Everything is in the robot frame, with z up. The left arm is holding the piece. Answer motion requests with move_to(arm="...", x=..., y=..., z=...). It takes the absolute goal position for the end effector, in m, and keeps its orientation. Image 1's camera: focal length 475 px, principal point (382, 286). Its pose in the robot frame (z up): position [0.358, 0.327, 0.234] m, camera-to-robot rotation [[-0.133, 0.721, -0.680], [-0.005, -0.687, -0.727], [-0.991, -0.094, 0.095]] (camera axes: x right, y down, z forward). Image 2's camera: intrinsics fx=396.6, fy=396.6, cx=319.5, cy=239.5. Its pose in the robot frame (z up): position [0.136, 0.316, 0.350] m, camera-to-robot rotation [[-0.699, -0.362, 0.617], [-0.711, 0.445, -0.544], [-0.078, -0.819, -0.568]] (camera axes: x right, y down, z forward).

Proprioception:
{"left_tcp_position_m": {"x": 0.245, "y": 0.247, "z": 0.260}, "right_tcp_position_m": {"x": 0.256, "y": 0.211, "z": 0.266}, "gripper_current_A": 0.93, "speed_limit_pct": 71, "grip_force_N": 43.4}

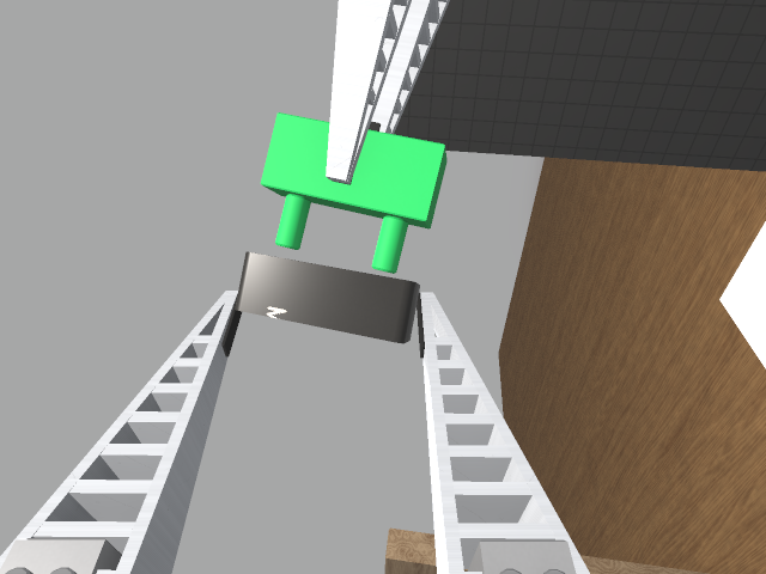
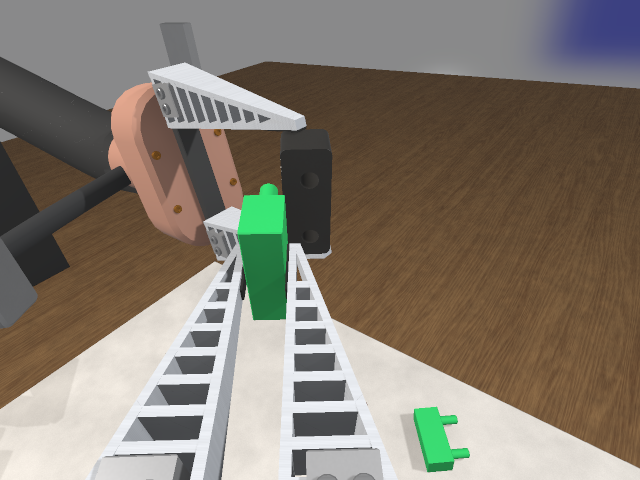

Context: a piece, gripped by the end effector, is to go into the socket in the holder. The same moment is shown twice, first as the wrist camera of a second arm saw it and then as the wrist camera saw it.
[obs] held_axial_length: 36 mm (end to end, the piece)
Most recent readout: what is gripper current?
0.93 A

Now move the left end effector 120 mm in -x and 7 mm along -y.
move_to(arm="left", x=0.125, y=0.240, z=0.260)
